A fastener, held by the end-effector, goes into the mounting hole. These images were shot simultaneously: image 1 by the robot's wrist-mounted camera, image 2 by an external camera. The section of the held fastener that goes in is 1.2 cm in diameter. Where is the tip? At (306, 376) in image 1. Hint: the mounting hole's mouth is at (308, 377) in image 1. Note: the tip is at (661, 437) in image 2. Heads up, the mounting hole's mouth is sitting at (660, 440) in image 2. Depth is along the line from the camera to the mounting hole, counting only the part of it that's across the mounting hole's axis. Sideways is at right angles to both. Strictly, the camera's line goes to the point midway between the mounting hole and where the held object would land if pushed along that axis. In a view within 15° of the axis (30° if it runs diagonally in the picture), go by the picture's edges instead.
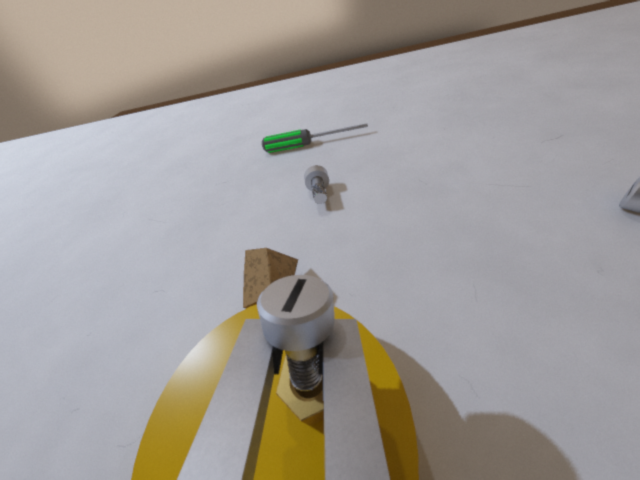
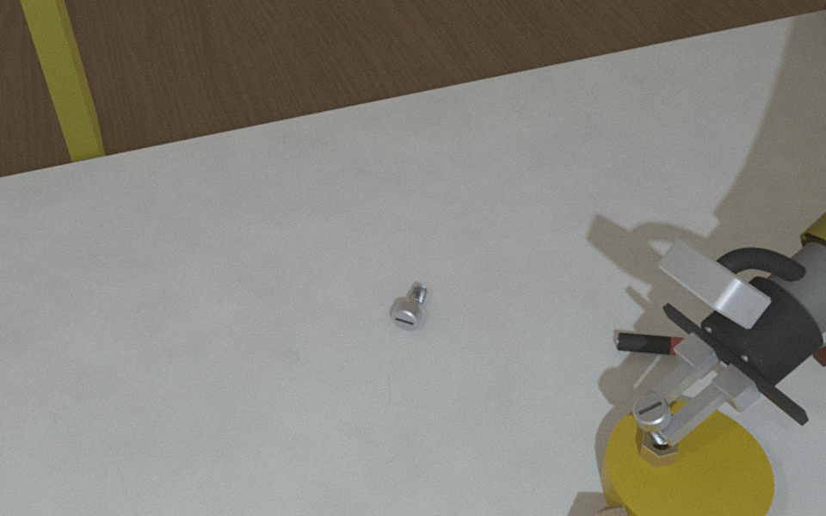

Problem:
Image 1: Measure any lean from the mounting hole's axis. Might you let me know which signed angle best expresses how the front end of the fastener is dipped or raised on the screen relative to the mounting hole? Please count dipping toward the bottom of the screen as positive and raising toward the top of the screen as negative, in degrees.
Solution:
+22°
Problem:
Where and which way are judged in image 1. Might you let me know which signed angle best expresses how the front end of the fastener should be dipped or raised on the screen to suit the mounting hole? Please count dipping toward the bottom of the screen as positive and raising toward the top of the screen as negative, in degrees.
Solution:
-22°
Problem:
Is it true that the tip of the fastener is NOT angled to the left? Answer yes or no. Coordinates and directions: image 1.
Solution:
no
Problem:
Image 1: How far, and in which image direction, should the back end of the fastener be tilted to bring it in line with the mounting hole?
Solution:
7° to the left
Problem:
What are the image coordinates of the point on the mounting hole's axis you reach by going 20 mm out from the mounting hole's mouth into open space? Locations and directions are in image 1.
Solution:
(293, 361)
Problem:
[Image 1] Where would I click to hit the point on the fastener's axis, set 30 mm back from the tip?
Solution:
(297, 312)
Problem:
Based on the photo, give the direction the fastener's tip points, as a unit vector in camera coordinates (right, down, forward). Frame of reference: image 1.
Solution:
[0.07, 0.90, 0.43]
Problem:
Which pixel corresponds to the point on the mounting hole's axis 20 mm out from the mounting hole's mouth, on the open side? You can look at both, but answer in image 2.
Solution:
(666, 422)
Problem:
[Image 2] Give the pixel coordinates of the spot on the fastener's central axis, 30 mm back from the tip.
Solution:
(652, 413)
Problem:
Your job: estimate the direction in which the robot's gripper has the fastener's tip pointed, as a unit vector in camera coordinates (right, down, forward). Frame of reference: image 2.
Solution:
[0.38, 0.63, 0.68]
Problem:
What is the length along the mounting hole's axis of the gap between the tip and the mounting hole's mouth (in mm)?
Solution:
3.8 mm
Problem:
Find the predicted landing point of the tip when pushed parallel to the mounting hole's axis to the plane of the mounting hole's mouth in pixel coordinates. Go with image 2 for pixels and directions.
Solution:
(660, 440)
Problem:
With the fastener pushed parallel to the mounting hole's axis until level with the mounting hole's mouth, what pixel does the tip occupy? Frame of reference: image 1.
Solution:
(308, 378)
